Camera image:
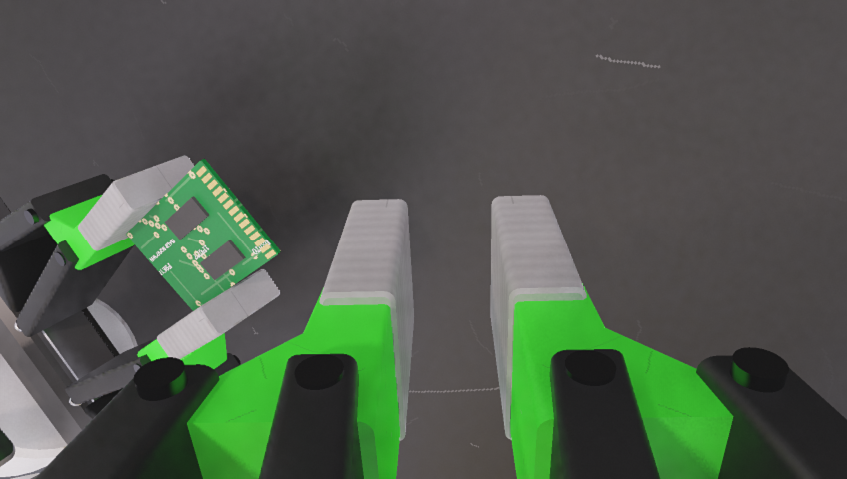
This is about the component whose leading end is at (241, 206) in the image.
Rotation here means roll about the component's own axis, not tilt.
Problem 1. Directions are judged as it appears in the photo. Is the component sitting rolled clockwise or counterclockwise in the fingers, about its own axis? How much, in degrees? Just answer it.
7 degrees counterclockwise
